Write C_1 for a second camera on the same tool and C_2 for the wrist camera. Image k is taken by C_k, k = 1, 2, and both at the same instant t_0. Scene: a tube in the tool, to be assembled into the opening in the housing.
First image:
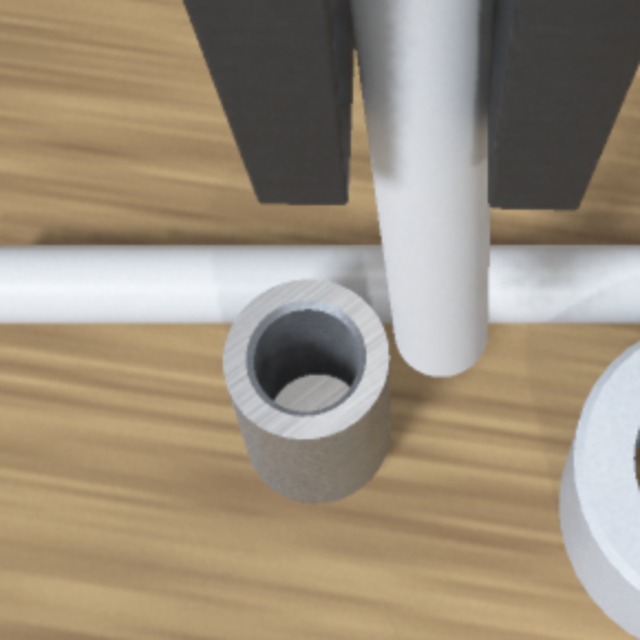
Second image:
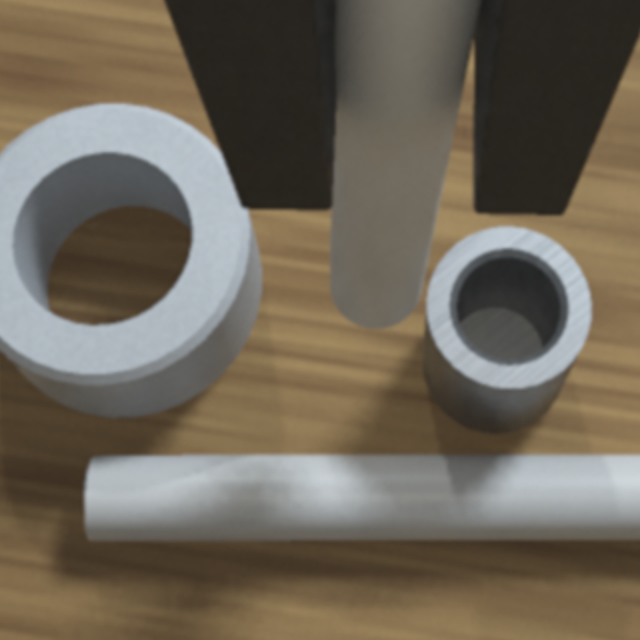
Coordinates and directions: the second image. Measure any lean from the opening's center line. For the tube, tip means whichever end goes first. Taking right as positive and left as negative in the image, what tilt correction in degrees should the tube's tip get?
2°
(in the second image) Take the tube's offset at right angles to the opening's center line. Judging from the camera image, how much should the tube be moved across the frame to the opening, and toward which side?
17 mm toward the right
